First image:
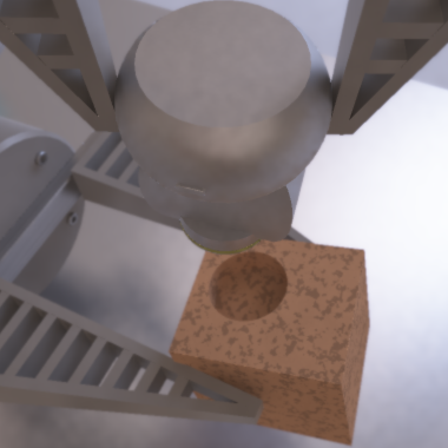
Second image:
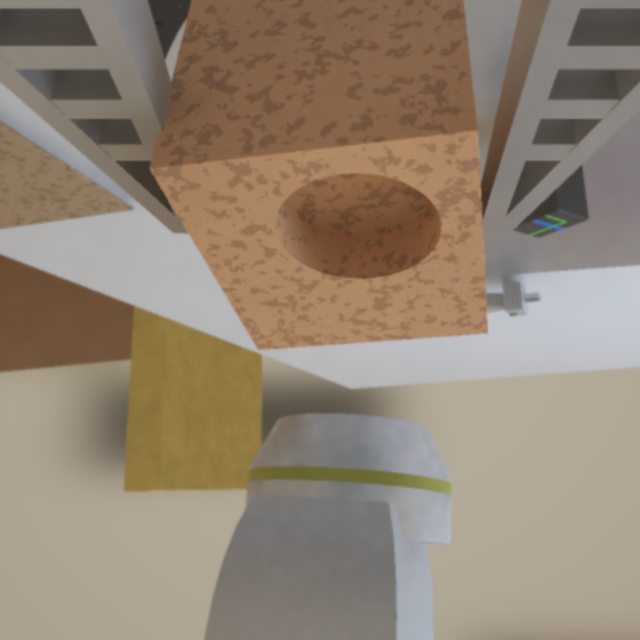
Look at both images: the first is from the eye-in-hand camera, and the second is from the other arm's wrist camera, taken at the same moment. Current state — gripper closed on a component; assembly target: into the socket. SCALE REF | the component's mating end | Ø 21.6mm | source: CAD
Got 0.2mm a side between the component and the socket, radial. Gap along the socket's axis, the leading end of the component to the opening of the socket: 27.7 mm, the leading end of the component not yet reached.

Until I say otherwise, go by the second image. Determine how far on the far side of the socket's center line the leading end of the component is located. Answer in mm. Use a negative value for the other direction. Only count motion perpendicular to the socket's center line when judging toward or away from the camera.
0

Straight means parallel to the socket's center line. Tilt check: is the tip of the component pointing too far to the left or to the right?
right

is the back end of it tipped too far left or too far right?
left

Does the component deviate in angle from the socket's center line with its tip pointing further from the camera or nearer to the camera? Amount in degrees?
Nearer, 14°

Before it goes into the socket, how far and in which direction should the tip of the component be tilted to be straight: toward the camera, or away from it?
14° away from the camera
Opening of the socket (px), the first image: (247, 285)
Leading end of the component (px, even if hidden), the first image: (225, 223)
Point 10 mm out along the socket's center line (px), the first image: (240, 264)
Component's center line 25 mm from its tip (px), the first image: (224, 163)
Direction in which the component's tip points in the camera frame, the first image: [0.00, 0.55, 0.83]
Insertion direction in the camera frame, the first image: [0.20, 0.66, 0.73]
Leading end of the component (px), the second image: (353, 427)
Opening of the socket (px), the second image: (358, 231)
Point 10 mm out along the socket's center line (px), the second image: (356, 294)
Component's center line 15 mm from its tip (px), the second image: (343, 574)
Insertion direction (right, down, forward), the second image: [0.02, -0.83, 0.56]
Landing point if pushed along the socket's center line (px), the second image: (358, 230)
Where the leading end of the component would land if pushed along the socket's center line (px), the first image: (247, 284)
